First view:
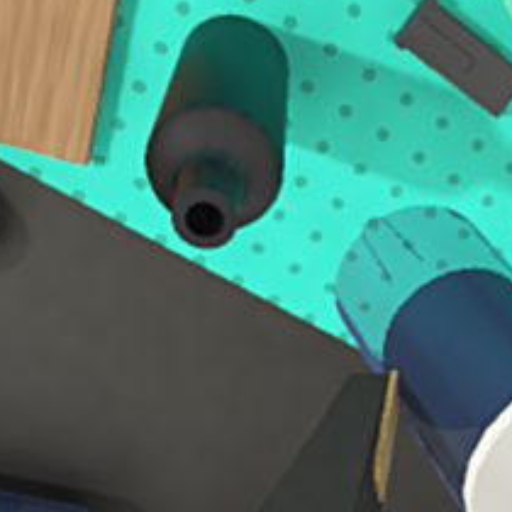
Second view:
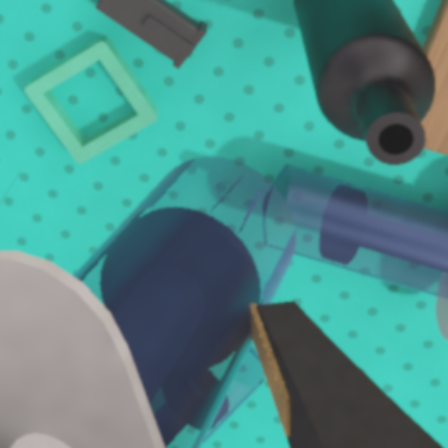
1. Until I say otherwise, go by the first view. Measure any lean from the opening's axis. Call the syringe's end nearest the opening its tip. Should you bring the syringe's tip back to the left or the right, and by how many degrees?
The right, 17°
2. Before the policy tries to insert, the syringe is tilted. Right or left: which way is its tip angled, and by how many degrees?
Left, 17 degrees
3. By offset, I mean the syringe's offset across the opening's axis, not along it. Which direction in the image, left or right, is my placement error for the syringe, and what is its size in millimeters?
Right, 25.2 mm
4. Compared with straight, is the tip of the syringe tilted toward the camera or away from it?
The tip is tilted 3° toward the camera.
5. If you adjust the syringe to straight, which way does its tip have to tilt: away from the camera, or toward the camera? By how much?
Away from the camera, 3 degrees
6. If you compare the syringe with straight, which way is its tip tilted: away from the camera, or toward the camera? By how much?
Toward the camera, 3 degrees
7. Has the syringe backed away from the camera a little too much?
No
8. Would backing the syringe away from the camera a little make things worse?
No
